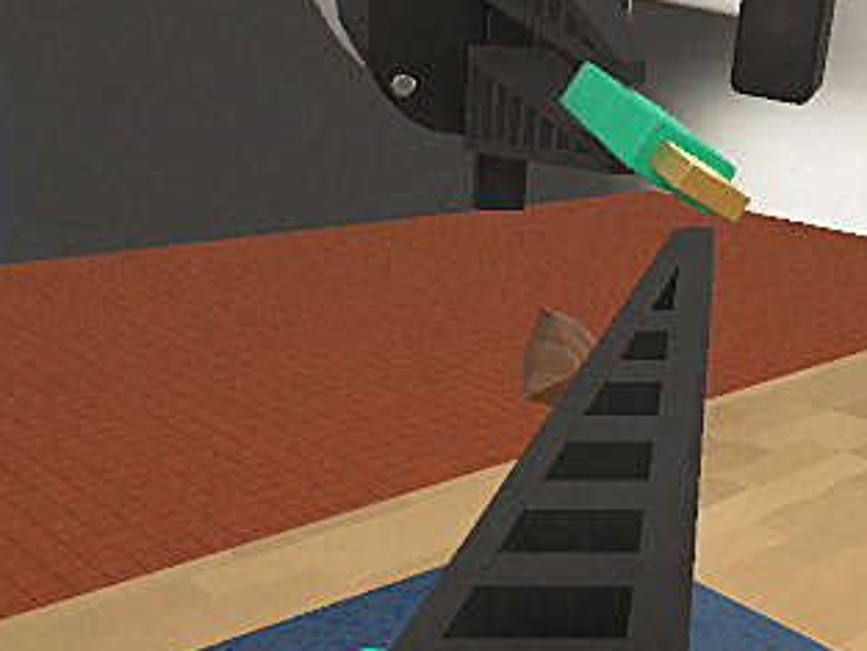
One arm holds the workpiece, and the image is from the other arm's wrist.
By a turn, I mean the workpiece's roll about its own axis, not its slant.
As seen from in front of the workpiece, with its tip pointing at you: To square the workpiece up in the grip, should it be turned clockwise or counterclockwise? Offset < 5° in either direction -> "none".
counterclockwise
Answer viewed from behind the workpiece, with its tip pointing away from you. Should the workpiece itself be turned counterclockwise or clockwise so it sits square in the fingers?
clockwise
